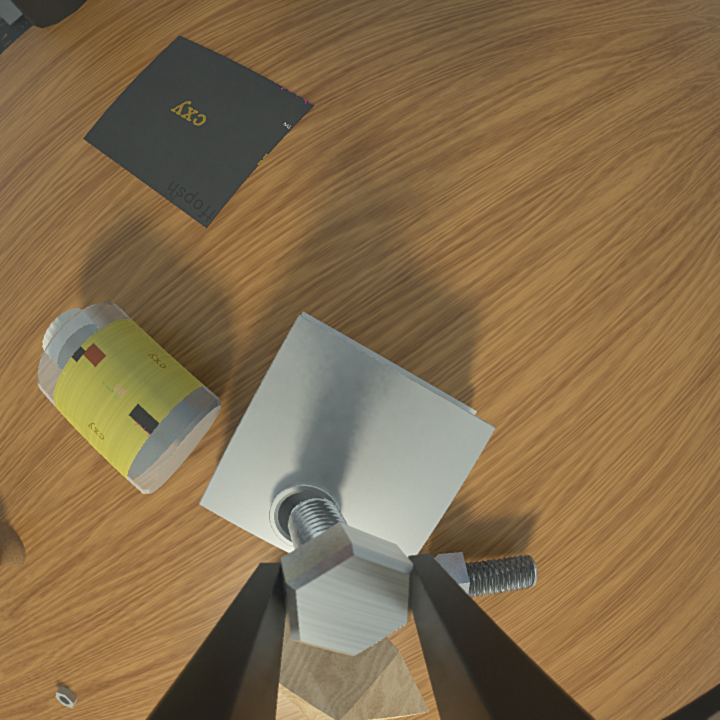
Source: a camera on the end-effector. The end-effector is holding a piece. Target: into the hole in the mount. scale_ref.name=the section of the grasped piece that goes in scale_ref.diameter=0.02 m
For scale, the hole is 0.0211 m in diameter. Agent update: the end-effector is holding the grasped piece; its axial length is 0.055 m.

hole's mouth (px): [304, 518]
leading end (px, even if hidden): [314, 521]
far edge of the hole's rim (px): [301, 542]
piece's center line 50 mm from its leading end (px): [349, 597]
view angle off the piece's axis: 26°
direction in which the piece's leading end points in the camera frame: [-0.27, -0.03, 0.96]
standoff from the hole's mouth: 8 mm
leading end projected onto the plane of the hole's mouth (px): [315, 513]
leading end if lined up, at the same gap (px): [303, 527]

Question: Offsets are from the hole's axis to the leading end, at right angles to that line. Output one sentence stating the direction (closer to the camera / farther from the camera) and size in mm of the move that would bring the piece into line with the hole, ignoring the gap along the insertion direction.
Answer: Move it 3 mm farther from the camera.

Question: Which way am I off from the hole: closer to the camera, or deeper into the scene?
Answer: Closer to the camera.

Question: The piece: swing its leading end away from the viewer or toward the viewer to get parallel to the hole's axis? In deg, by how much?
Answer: toward, 2°

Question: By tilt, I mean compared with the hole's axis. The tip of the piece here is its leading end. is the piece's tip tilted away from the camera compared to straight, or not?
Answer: yes

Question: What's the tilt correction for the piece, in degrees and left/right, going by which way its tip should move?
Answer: 12° right

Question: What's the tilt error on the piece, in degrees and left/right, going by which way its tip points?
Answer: 12° left
